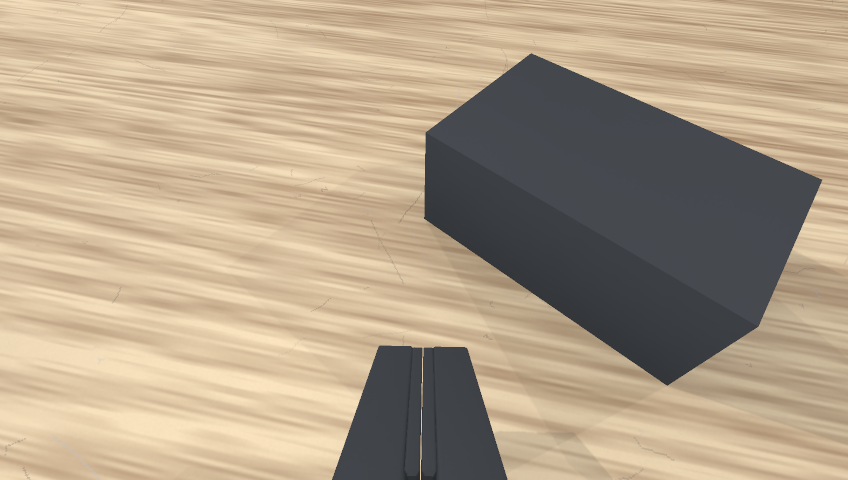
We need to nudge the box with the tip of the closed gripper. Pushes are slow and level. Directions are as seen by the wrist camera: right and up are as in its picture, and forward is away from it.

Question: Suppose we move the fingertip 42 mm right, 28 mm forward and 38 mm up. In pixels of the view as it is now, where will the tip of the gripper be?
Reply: (572, 219)

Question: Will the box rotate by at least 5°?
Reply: No.
